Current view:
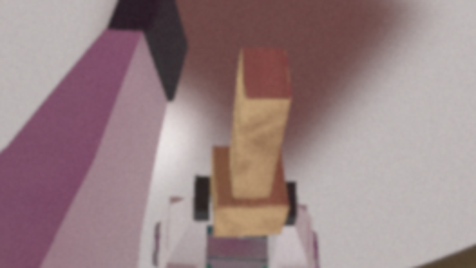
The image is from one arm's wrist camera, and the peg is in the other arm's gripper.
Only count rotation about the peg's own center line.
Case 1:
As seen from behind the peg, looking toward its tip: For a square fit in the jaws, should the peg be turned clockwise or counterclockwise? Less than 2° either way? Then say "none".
Counterclockwise

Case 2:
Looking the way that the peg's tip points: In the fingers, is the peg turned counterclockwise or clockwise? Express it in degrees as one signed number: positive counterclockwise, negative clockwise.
-4.9

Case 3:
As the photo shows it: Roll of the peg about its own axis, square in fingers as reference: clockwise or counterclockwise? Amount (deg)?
4.9° counterclockwise
